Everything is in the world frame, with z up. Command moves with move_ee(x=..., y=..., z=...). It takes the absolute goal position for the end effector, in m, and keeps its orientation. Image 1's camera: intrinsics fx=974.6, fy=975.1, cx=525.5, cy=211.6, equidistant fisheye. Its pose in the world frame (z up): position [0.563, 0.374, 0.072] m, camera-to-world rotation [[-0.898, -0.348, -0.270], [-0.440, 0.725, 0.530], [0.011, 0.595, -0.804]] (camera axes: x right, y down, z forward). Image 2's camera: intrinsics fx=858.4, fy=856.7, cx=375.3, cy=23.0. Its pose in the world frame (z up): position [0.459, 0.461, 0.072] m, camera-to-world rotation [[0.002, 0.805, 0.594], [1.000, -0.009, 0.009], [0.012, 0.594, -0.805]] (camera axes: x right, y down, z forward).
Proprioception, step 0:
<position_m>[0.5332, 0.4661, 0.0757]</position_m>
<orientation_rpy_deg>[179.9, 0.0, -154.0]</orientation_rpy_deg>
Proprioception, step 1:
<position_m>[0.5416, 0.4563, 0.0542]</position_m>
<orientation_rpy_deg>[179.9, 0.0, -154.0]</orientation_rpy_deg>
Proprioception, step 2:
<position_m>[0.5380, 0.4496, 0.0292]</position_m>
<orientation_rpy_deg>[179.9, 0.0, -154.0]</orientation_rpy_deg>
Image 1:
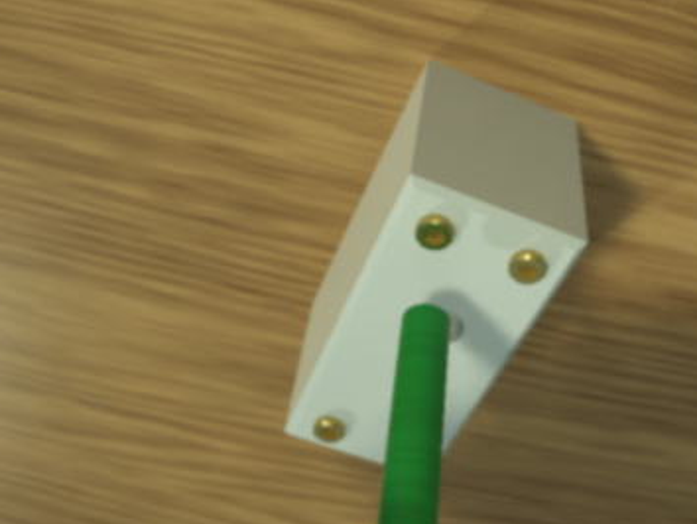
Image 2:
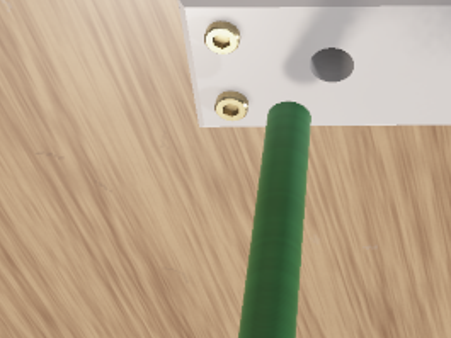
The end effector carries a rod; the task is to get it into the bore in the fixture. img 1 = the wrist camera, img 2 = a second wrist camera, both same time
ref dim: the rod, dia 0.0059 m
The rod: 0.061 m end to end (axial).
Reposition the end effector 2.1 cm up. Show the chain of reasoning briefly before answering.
Now at [0.5380, 0.4496, 0.0292]
Move by [0.0000, 0.0000, 0.0210]
x: 0.5380 + 0.0000 = 0.5380
y: 0.4496 + 0.0000 = 0.4496
z: 0.0292 + 0.0210 = 0.0502
Answer: move_ee(x=0.5380, y=0.4496, z=0.0502)
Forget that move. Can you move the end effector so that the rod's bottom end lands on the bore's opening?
move_ee(x=0.5341, y=0.4553, z=0.0229)
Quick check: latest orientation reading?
[179.9, 0.0, -154.0]
